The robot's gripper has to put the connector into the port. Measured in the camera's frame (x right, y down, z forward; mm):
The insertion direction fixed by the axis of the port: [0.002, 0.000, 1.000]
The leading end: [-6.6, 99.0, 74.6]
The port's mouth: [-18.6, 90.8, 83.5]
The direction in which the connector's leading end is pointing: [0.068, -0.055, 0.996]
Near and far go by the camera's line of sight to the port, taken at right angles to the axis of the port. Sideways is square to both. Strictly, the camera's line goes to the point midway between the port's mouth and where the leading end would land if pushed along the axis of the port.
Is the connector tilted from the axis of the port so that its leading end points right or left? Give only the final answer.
Right
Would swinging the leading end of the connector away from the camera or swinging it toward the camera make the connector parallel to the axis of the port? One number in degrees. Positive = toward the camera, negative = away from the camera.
-4
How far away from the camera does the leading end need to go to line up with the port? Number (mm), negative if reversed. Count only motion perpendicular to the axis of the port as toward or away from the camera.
-6.5
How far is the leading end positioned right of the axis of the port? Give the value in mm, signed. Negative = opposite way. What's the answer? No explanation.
13.0
